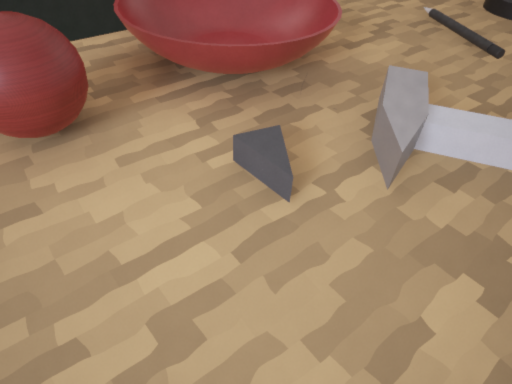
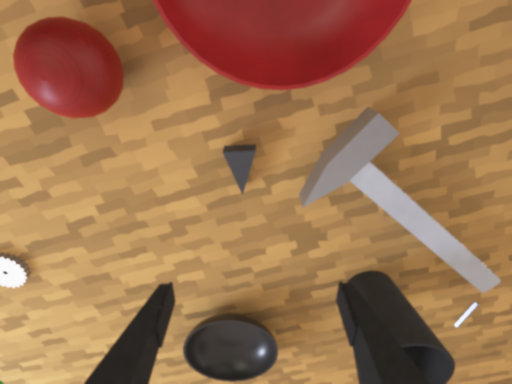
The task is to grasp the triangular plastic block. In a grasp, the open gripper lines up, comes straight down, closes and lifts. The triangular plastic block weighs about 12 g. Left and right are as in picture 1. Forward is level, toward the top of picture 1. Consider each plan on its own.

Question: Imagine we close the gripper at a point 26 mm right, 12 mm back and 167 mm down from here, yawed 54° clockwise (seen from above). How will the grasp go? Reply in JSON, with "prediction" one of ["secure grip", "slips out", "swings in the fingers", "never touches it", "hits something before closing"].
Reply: {"prediction": "hits something before closing"}

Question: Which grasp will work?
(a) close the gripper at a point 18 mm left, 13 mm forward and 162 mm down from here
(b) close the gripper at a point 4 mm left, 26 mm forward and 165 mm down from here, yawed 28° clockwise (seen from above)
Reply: (a)

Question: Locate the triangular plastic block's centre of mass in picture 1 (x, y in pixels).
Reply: [266, 157]
